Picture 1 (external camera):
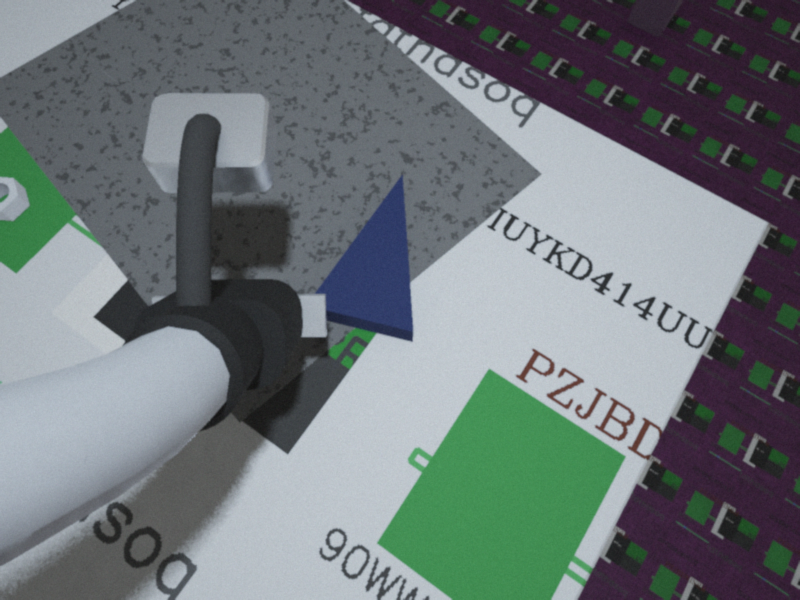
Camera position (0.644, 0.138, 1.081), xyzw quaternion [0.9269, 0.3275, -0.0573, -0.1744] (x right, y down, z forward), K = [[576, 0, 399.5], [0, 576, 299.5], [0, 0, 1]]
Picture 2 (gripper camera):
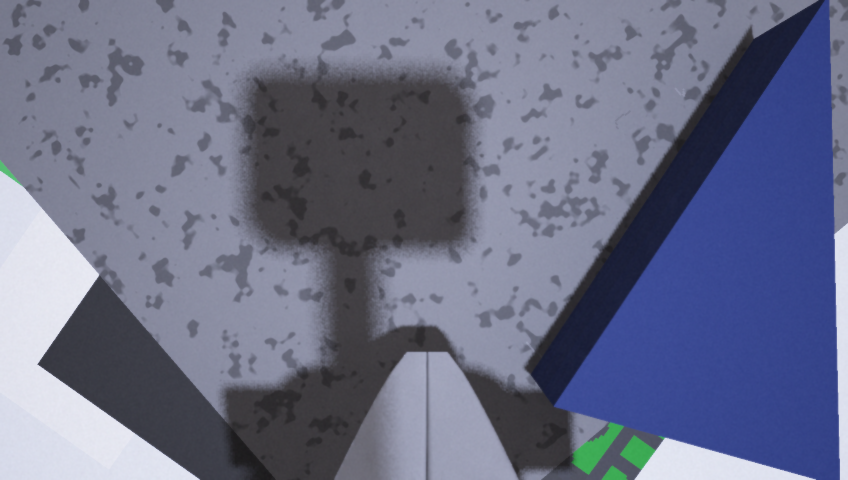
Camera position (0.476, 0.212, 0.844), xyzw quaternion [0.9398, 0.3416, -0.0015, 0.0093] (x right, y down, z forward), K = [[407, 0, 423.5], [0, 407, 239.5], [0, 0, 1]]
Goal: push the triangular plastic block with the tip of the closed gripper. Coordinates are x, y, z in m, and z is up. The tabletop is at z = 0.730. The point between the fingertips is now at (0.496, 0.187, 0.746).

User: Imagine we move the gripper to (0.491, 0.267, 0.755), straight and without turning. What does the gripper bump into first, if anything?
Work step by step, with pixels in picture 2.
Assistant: Path of the gripper's tip: (427, 362) to (646, 81)
Height above the table: 0.016 m to 0.025 m
Nothing is in the way.
Answer: Nothing
